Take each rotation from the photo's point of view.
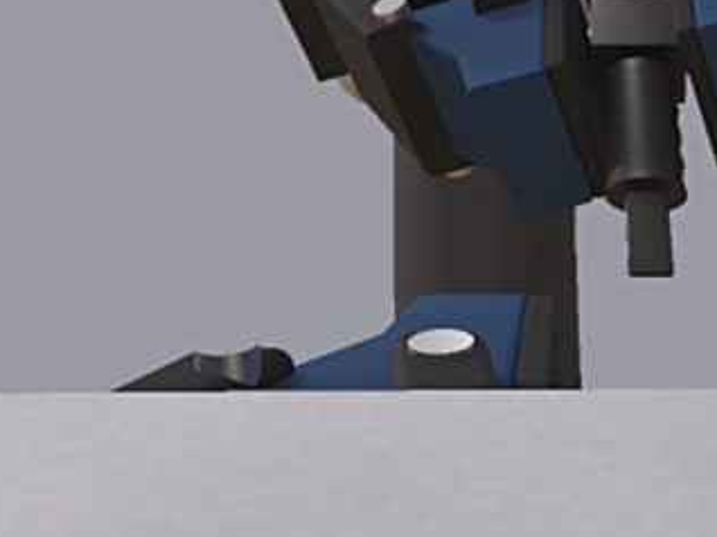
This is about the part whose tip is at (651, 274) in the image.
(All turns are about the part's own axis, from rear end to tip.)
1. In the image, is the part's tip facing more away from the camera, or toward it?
Toward
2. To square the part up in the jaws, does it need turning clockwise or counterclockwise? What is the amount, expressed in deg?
17° counterclockwise
